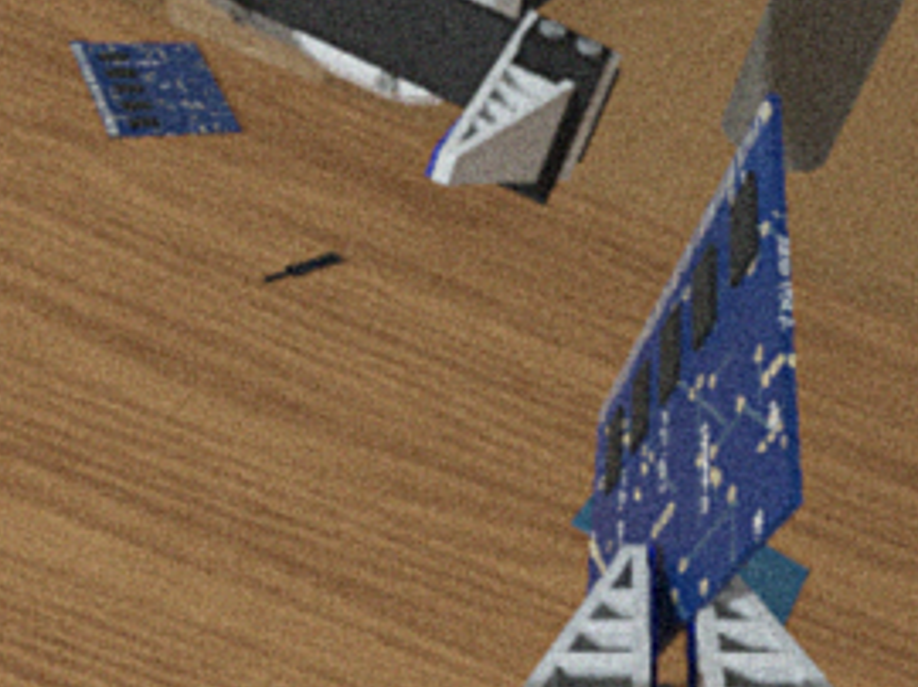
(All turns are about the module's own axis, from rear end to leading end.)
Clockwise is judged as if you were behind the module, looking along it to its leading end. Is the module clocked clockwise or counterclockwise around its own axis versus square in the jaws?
Clockwise
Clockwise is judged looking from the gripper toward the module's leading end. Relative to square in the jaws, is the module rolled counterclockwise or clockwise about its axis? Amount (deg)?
Clockwise, 17.3°
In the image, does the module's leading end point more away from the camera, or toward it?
Away
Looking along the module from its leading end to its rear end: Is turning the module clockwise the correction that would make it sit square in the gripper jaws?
Yes
